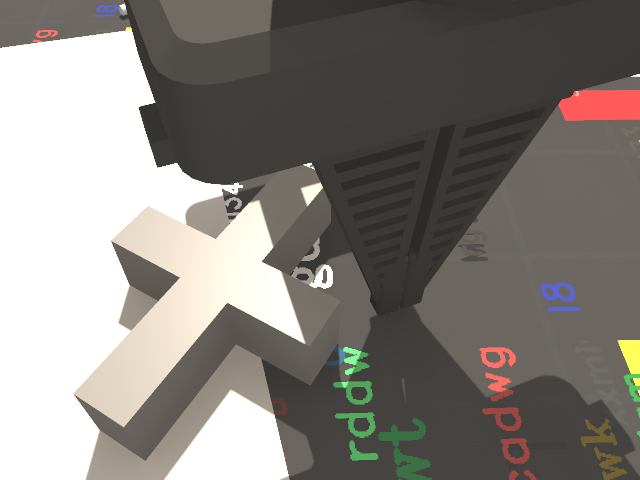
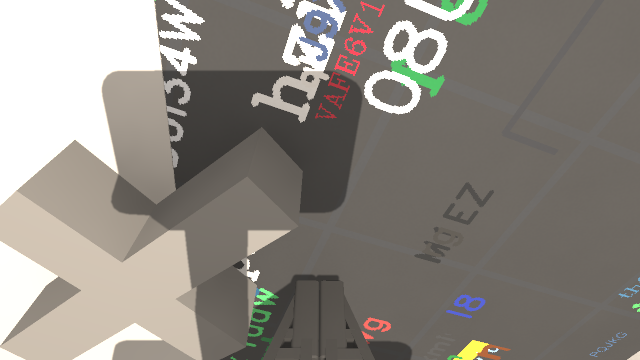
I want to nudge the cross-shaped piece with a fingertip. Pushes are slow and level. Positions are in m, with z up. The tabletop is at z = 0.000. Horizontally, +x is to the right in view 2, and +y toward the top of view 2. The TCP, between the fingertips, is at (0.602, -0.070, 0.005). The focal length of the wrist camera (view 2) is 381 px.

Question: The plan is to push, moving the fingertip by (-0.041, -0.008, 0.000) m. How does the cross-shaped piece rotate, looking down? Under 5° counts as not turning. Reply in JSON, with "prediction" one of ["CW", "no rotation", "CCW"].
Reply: {"prediction": "CW"}
